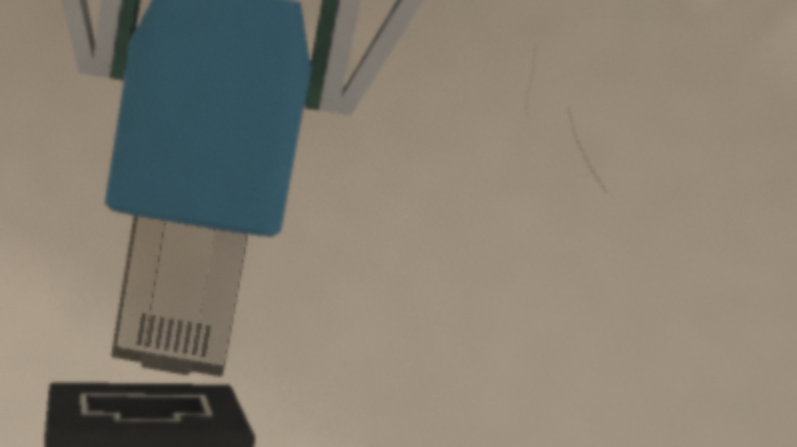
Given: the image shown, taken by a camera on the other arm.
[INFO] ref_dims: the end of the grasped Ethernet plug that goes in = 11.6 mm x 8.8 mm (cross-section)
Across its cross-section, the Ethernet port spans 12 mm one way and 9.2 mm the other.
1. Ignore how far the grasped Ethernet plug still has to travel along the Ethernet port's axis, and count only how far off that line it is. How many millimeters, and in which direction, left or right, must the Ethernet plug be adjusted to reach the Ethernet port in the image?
2 mm, left
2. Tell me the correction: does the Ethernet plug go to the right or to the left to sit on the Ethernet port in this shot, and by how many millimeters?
To the left, 2 millimeters
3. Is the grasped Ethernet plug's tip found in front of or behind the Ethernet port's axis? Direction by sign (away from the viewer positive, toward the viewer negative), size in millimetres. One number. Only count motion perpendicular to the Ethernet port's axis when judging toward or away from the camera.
3
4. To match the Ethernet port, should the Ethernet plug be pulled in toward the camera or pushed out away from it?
Pulled in
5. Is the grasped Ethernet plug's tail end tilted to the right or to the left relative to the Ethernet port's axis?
right
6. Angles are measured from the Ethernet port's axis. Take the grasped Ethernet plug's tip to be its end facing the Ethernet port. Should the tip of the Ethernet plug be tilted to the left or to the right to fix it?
The tip should be tilted to the right.
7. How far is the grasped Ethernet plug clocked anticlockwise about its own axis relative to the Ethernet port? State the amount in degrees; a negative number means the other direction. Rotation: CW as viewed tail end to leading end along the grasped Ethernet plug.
-7.5
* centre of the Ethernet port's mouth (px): (144, 404)
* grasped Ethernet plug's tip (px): (168, 361)
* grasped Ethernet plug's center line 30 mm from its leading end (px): (217, 73)
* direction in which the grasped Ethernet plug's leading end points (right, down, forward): [-0.15, 0.97, 0.17]
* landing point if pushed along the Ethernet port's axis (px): (167, 397)
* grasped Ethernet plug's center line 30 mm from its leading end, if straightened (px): (175, 69)
